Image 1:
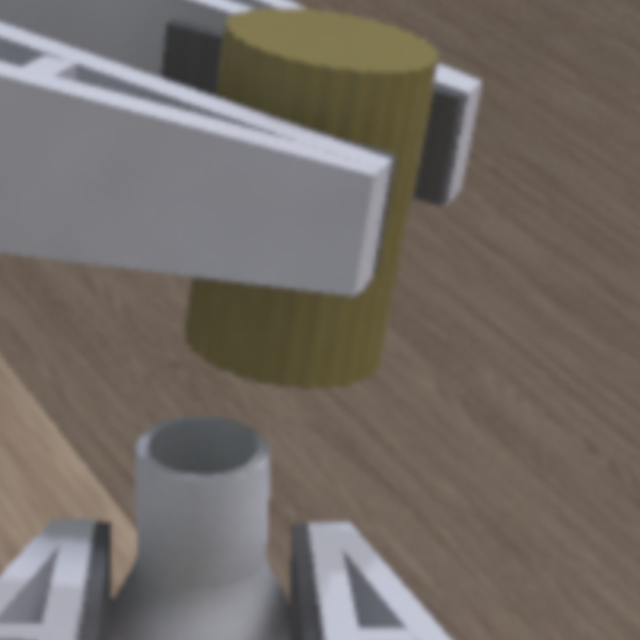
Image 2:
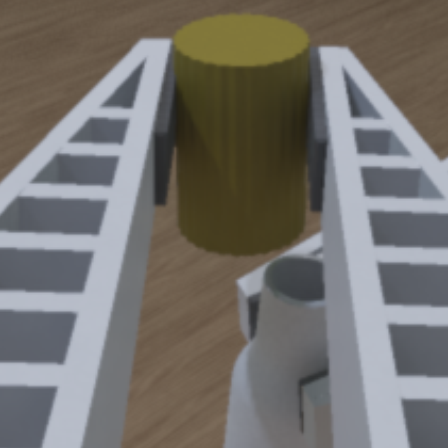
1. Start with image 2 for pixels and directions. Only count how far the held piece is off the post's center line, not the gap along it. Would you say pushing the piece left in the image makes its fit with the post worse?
Yes
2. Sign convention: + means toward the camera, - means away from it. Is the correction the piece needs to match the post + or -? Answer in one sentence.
The correction is +.
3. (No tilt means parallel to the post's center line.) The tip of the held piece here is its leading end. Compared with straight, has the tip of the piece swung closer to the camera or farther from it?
closer
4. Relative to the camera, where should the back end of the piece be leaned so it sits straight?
Toward the camera
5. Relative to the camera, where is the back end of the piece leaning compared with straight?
Away from the camera
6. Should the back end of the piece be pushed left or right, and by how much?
Right, 6°
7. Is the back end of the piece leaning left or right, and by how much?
Left, 6°
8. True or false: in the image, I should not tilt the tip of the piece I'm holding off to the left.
False
